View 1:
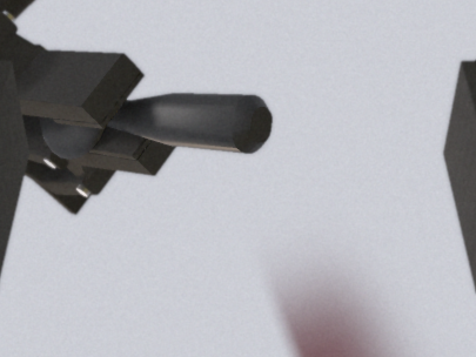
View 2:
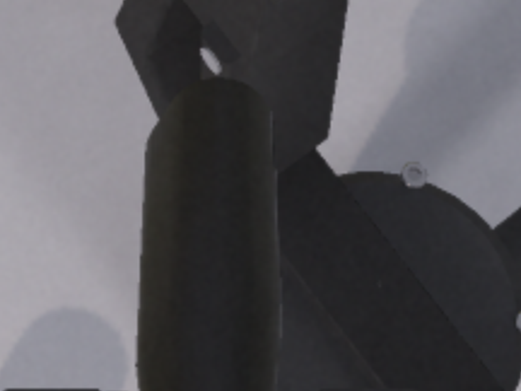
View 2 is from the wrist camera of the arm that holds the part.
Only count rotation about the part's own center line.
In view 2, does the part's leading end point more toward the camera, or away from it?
Away
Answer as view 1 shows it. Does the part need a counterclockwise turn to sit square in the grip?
No
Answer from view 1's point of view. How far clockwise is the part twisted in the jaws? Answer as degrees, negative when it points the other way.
-32
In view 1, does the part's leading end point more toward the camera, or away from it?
Toward
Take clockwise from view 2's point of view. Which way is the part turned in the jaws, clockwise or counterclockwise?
Clockwise
